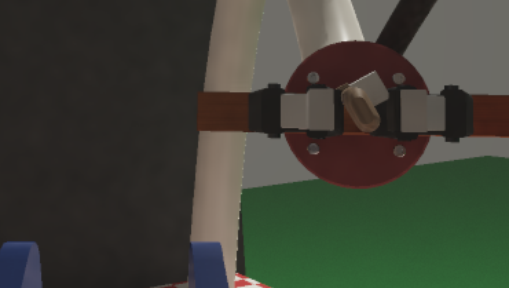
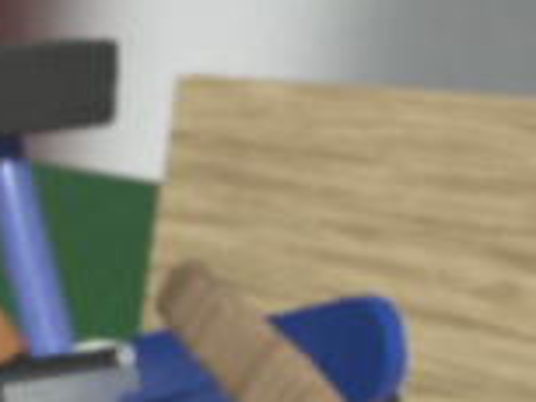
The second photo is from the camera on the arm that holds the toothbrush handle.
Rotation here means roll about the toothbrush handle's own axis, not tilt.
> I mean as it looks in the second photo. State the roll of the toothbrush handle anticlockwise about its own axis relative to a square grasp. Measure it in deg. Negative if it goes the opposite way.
-30
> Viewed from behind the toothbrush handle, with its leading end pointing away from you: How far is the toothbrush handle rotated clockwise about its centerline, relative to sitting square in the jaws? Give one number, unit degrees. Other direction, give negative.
30
